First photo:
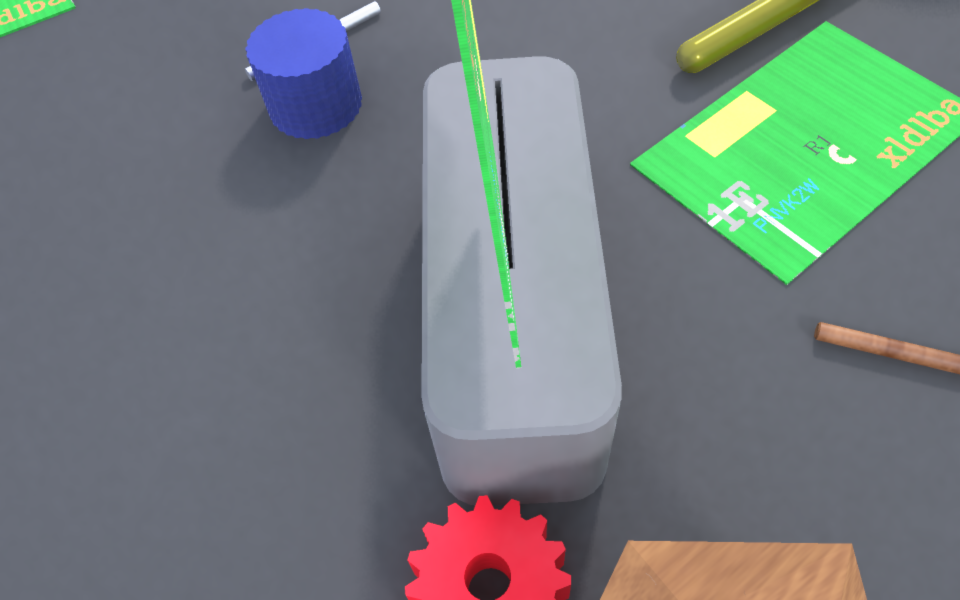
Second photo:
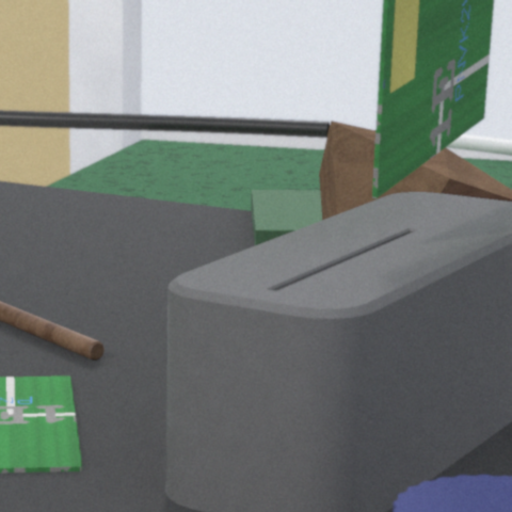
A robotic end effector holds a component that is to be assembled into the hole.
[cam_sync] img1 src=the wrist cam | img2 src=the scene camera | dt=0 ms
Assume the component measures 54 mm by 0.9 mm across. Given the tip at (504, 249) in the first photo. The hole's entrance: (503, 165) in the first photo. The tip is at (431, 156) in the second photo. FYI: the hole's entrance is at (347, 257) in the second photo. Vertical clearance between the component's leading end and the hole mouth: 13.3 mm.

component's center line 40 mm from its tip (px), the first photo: (473, 63)
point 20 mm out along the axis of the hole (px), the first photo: (499, 97)
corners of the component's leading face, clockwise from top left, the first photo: (491, 159), (495, 158), (520, 361), (515, 362)
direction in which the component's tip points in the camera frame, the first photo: [0.13, 0.63, 0.76]
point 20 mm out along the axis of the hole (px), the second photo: (351, 145)
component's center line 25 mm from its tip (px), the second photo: (440, 26)
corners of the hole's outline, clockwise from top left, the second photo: (271, 287), (407, 229), (413, 230), (278, 288)
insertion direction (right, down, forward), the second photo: [0.00, 0.96, 0.28]
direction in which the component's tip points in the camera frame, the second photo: [0.02, 0.91, 0.41]
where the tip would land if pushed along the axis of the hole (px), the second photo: (428, 225)
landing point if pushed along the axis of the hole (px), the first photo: (506, 288)

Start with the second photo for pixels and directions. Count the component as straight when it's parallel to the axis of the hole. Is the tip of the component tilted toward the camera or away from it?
away

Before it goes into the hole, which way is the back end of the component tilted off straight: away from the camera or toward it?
The back end is tilted 8.4° toward the camera.

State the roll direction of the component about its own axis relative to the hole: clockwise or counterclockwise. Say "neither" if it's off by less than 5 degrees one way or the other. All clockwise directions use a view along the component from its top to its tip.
neither

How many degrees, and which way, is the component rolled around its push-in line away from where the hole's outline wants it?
2.7° counterclockwise.

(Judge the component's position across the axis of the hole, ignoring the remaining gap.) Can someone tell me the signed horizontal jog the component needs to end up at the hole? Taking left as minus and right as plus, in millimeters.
-14 mm

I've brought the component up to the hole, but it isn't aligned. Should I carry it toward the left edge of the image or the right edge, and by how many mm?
The left edge, 14 mm

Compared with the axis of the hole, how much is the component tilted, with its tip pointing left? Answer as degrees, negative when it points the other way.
0.7

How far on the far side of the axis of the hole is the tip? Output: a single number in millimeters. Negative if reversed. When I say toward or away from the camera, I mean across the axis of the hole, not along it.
29

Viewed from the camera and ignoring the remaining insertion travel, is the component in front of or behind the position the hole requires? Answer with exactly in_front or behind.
behind
